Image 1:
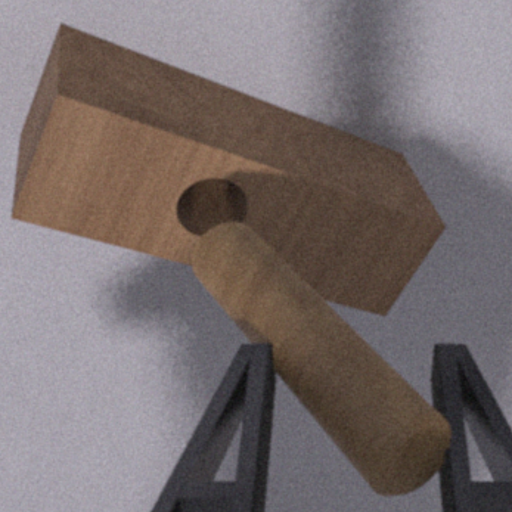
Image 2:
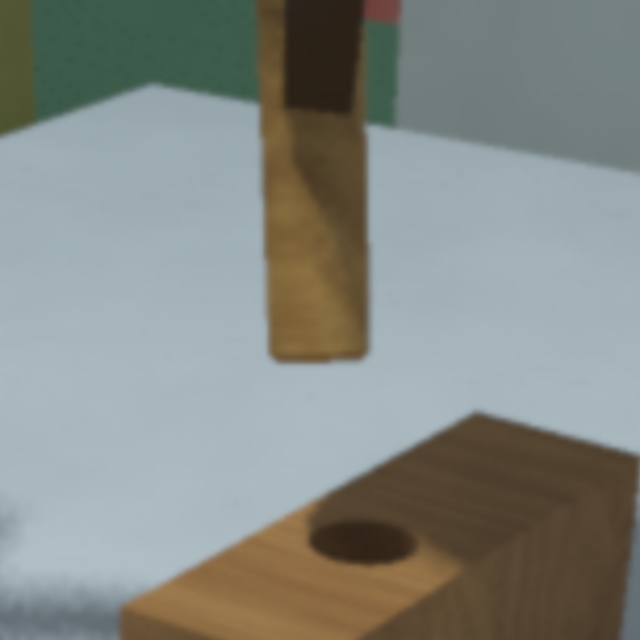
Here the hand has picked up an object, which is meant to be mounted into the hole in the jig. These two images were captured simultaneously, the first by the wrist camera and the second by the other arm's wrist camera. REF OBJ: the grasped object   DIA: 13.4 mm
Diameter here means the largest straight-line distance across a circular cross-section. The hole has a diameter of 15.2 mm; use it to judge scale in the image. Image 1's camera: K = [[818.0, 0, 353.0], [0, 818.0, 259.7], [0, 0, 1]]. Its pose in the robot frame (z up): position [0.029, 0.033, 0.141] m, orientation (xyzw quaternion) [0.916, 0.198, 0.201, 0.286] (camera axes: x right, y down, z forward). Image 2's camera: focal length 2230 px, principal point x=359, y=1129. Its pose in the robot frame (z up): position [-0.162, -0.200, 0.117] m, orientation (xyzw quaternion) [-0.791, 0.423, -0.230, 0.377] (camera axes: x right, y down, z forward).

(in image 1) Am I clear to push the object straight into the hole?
No. Swing the object's rear end 18° left and 3° away from the camera, pivoting on its tip. Move the object 7 mm away from the camera. Then guide it straight in.
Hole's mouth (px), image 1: x=212, y=208
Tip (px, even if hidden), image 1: x=223, y=251
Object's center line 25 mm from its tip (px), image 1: x=287, y=321
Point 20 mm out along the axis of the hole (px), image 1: x=225, y=265
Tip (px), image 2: x=319, y=362
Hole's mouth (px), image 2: x=363, y=542
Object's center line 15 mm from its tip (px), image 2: x=316, y=237
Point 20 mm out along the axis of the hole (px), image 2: x=370, y=397
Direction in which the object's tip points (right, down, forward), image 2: [0.02, 0.94, 0.34]
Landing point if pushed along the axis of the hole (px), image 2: x=313, y=540
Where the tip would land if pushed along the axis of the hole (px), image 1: x=207, y=182
